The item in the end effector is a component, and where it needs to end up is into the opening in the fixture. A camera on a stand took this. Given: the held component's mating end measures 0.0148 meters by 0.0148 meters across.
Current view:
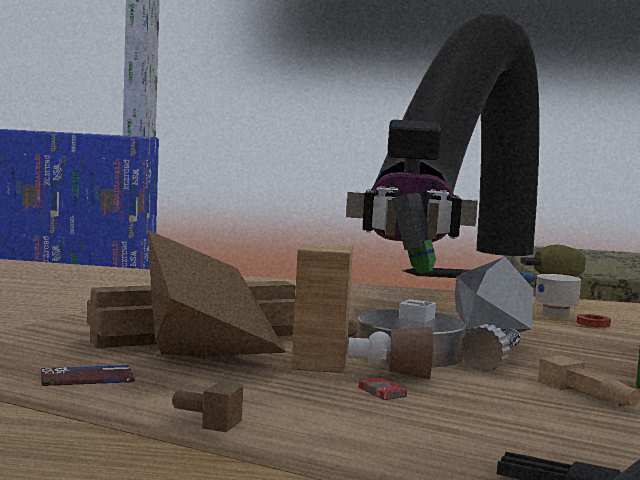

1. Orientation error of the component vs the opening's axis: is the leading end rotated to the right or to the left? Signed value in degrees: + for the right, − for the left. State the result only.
18

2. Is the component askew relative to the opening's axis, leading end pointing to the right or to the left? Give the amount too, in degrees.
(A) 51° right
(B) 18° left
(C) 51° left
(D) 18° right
D

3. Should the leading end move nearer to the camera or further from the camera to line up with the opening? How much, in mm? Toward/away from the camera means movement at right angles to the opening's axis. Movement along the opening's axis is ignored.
Hard to tell from this view: somewhere between 13.0 mm nearer and 2.0 mm further. A closer look or another angle would help.

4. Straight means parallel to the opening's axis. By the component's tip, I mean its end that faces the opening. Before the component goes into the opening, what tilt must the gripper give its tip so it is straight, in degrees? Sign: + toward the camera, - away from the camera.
-7°

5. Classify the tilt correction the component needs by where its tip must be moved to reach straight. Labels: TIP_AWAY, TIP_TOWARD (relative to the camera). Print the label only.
TIP_AWAY

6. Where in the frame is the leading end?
(425, 272)

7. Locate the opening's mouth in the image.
(417, 303)

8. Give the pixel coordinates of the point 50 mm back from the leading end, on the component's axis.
(406, 200)

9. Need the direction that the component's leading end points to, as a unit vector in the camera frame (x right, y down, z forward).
[0.25, 0.97, -0.03]

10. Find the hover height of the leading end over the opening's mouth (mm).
21.0 mm

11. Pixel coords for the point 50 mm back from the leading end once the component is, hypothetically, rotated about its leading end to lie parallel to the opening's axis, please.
(430, 198)

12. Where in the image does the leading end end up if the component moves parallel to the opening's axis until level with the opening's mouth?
(423, 302)

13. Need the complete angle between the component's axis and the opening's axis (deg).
19°
